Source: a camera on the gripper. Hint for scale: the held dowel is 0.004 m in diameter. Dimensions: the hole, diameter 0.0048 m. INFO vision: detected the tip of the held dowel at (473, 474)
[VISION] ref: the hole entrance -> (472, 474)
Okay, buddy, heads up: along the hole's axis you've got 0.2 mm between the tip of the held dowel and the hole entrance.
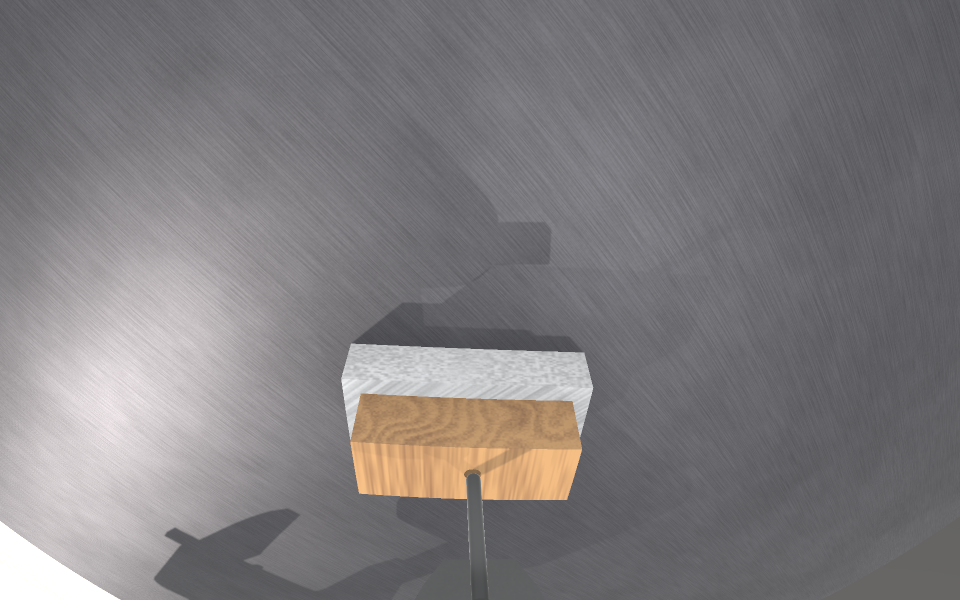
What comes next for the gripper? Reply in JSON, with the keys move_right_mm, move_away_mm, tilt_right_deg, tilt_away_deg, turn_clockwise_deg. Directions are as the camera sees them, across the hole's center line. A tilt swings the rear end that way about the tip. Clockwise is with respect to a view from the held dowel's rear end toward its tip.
{"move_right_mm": -0.1, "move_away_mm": 0.2, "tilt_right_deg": -2, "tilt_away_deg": 3, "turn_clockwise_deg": 0}
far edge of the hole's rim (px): (472, 479)
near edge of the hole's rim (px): (472, 469)
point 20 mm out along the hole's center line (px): (473, 535)
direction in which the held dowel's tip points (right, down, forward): [-0.05, -0.52, 0.85]
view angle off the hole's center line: 52 degrees
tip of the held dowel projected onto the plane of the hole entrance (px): (473, 474)
